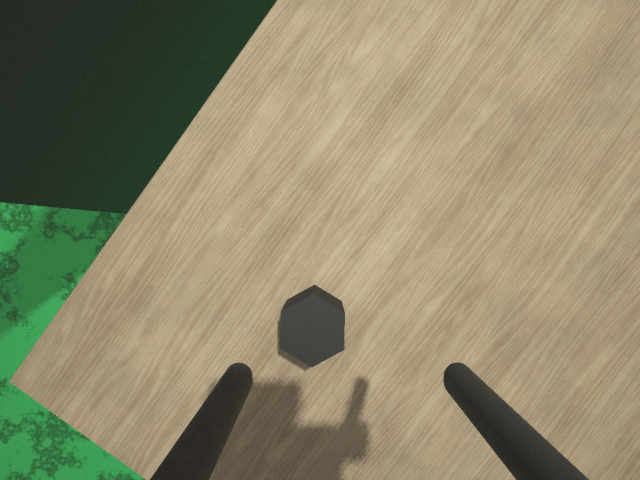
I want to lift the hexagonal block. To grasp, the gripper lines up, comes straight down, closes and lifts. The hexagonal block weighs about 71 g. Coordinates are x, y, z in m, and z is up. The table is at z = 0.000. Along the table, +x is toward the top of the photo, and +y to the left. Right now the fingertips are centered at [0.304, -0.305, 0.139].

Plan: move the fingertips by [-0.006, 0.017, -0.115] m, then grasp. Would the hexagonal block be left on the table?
No
